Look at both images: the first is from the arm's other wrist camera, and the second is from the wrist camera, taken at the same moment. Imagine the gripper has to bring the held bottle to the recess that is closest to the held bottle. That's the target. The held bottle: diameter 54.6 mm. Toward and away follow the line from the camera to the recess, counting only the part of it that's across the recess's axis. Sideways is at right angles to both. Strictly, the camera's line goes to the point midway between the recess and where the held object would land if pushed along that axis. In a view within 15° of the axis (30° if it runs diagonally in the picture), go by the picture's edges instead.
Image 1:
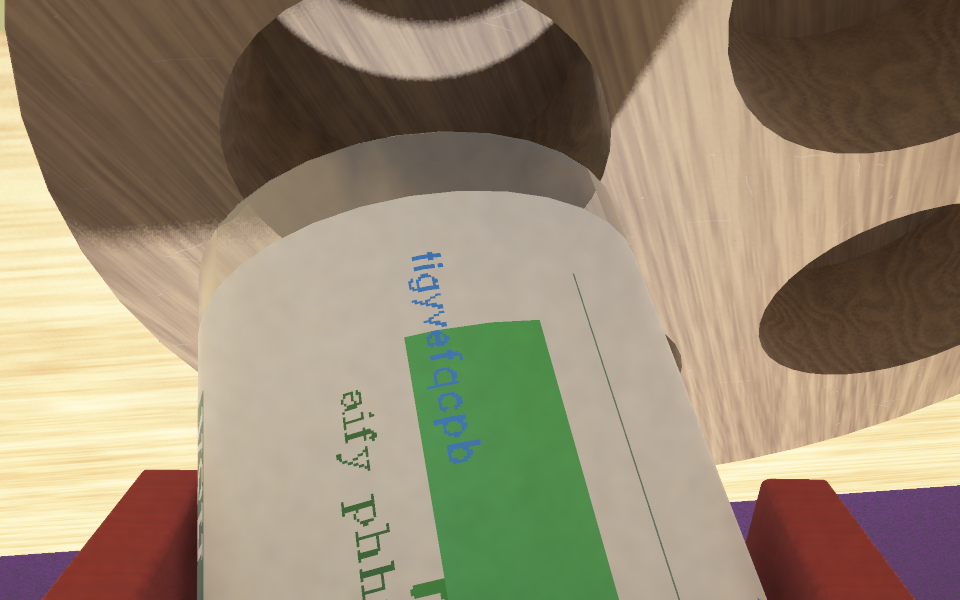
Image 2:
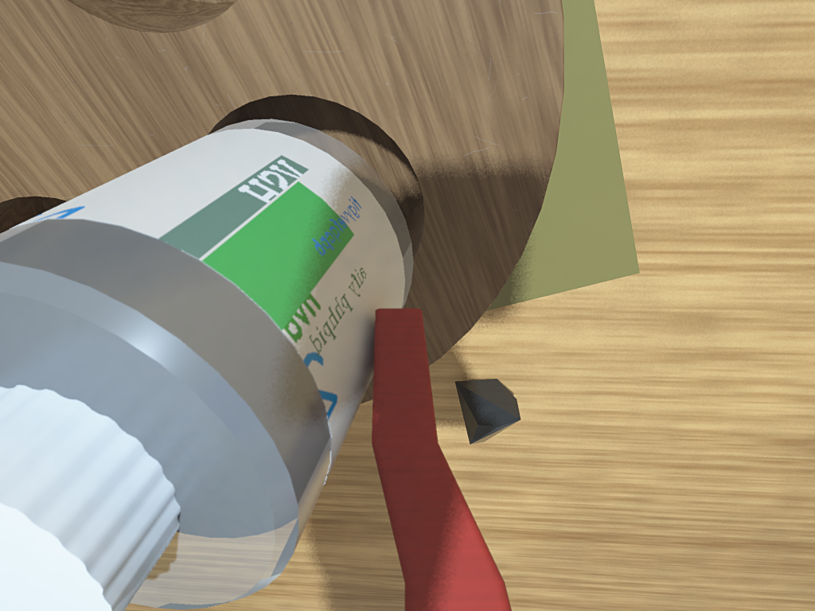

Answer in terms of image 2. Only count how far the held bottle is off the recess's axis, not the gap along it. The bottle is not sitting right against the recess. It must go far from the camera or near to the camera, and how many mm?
Far from the camera, by 2.2 mm.
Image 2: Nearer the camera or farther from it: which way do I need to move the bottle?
Farther from it.
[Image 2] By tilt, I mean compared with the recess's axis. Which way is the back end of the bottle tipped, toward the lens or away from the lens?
Toward the lens
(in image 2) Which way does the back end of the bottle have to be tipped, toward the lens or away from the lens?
Away from the lens
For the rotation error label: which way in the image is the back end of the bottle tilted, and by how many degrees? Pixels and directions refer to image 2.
Left, 11°
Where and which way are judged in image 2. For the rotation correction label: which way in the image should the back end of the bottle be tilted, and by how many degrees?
Right, 11°
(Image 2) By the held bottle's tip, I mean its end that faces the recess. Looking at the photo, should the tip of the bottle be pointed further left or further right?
It should be pointed further left.
